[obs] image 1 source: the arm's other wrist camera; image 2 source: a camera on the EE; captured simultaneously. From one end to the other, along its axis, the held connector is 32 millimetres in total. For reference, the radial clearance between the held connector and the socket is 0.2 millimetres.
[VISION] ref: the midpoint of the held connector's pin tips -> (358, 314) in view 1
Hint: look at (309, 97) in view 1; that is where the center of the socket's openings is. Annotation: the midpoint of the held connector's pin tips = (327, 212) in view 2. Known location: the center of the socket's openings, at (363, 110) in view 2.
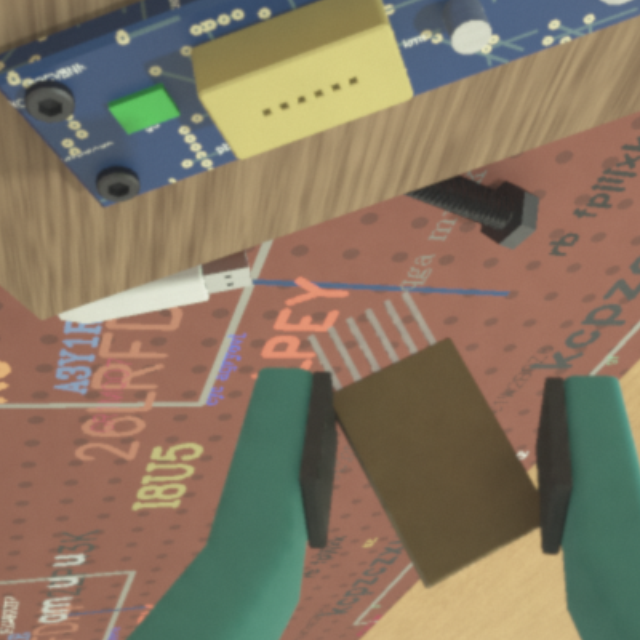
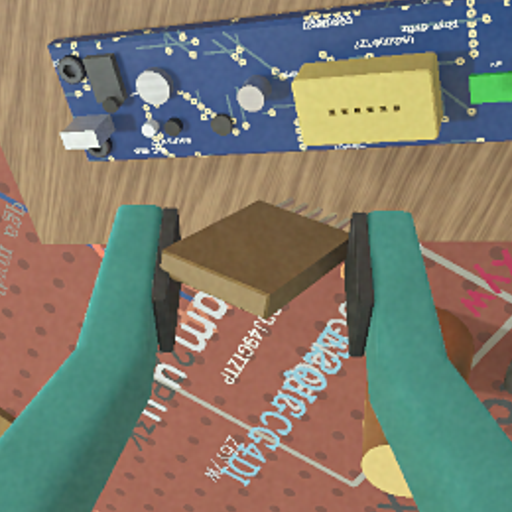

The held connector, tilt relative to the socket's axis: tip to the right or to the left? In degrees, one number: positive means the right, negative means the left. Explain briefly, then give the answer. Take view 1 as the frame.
Tip at (358, 314)
30 mm back along its center line: (479, 535)
If it were straight, that would be at (416, 545)
The difference has a component of 66.3 px to the right
At about 9.08 px/mm, that's 66.3 / 9.08 = 7.3 mm
Its rear end leans asin(7.3 / 30) = 14° that way, so its tip points to the left
Answer: -14
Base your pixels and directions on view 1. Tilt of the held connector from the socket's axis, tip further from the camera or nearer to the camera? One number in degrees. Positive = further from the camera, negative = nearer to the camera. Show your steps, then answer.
If it were straight, the held connector would be seen about 57° from end-on
It's seen about 72° from end-on
Its rear end leans 72 - 57 = 15° further from the camera, so its tip points nearer to the camera
Answer: -15
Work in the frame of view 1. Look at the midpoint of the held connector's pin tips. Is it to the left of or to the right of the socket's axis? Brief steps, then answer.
Tip at (358, 314), socket at (309, 97)
Gap along the axis ≈ 36.4 mm
Pushed straight in, it lands at (304, 99)
Its miss has a component of 5.8 px to the left
Scale that way ≈ 7.26 px/mm
Offset = 5.8 / 7.26 = 0.8 mm
Answer: left
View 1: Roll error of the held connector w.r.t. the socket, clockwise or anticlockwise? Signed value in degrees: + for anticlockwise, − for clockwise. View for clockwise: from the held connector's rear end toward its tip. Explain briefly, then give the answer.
Across its tip, its midline runs from (307, 338) to (407, 292)
Matched to the socket, that would run from (309, 342) to (406, 287)
So it's rolled about 15° clockwise
Answer: -15
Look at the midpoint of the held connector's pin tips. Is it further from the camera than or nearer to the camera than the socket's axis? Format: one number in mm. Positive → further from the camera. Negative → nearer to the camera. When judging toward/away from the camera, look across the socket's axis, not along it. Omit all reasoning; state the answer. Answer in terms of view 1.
0.1
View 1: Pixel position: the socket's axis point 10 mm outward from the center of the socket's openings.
(323, 150)
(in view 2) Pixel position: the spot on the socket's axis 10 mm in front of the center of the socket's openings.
(354, 134)
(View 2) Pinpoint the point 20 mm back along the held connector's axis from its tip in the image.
(262, 252)
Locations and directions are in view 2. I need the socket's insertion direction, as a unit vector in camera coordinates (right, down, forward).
[0.29, -0.55, 0.79]
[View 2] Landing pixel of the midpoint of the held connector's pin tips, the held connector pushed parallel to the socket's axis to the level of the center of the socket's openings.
(368, 110)
